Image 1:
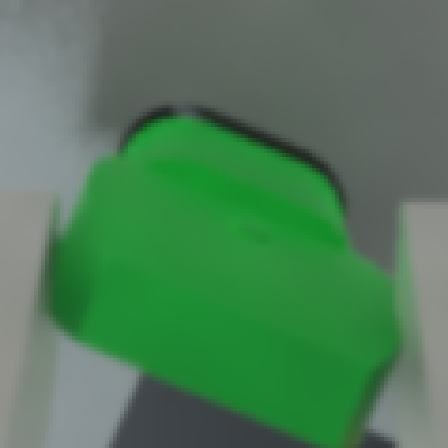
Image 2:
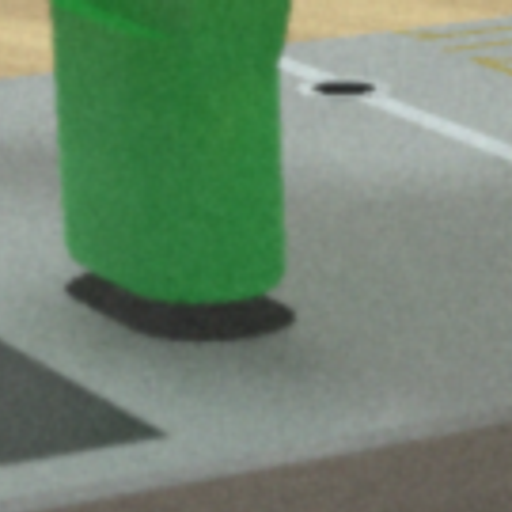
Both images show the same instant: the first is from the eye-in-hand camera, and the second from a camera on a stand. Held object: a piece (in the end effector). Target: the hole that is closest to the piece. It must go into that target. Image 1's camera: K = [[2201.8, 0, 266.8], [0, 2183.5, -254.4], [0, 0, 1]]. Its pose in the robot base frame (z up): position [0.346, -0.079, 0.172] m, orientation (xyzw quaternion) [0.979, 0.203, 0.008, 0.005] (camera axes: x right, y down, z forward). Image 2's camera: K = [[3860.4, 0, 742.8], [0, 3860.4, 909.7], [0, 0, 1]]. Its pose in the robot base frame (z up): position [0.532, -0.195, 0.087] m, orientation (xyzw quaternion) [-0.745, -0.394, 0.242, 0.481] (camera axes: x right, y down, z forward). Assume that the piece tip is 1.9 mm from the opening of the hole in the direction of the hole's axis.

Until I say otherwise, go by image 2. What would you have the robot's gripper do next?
It's lined up and straight, so slide it straight in.
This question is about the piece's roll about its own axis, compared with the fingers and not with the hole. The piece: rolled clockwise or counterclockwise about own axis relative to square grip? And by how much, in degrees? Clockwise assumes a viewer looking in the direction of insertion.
21.6° clockwise
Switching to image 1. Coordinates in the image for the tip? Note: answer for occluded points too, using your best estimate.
(229, 201)
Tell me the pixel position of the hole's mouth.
(230, 191)
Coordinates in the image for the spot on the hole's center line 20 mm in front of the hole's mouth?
(229, 270)
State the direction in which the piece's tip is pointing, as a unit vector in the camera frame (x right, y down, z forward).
[-0.01, -0.01, 1.00]
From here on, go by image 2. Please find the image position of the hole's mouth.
(179, 302)
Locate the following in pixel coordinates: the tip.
(174, 266)
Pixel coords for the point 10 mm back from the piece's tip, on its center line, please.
(165, 71)
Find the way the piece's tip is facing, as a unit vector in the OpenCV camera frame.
[-0.02, 0.91, 0.42]
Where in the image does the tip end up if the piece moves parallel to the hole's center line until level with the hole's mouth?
(176, 302)
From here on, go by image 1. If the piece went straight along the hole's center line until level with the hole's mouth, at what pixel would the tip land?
(229, 194)
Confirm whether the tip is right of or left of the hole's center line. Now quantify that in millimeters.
0.1 mm left
